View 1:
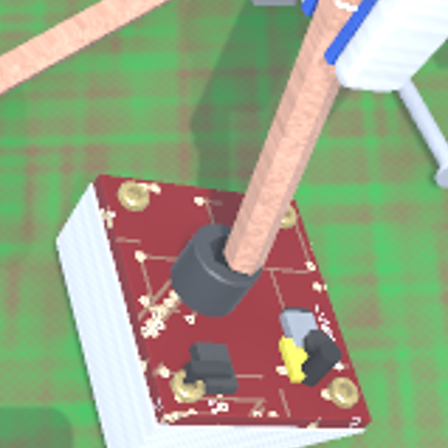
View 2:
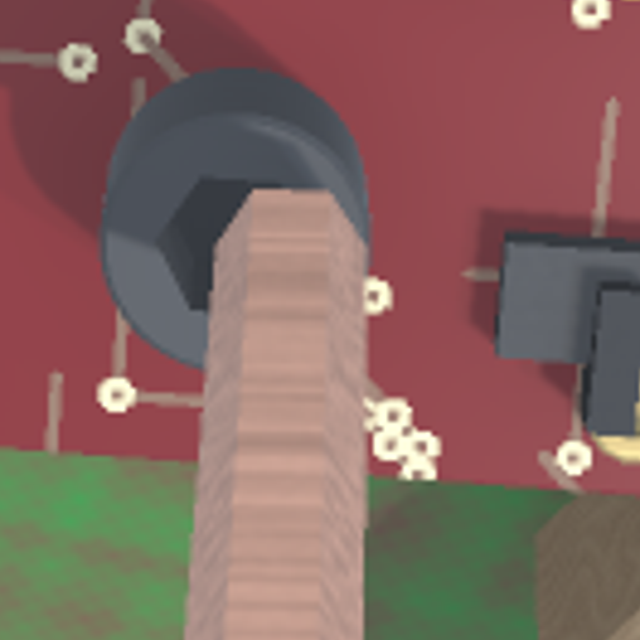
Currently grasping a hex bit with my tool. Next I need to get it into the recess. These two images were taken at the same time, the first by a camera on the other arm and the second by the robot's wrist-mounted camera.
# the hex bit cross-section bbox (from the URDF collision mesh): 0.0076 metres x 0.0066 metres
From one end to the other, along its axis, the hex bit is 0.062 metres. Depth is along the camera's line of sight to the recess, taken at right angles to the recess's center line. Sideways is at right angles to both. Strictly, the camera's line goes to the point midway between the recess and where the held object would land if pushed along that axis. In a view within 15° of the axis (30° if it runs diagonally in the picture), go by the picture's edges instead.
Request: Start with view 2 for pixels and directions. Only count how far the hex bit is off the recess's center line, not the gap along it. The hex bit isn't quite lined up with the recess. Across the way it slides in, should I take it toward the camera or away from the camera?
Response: away

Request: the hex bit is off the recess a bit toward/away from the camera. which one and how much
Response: toward, 1 mm
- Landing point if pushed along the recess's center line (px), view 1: (238, 266)

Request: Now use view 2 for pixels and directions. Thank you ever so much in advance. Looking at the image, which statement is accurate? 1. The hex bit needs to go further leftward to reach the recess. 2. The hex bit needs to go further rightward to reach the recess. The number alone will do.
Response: 1

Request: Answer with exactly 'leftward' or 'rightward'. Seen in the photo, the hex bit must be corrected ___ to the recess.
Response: leftward
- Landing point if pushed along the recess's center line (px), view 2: (290, 231)
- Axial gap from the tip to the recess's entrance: 2 mm
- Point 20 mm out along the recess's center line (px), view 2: (232, 372)
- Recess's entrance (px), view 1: (229, 253)
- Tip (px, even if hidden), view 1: (243, 259)
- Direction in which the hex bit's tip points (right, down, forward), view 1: [-0.24, 0.49, 0.83]
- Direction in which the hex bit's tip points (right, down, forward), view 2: [0.03, -0.49, 0.87]
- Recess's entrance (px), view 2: (235, 247)

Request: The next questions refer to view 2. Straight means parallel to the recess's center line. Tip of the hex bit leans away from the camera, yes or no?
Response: No

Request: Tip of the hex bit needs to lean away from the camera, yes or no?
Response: Yes
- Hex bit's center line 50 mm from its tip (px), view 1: (325, 54)
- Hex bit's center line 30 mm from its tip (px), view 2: (276, 597)
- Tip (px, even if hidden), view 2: (291, 242)
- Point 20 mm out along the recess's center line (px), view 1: (283, 182)
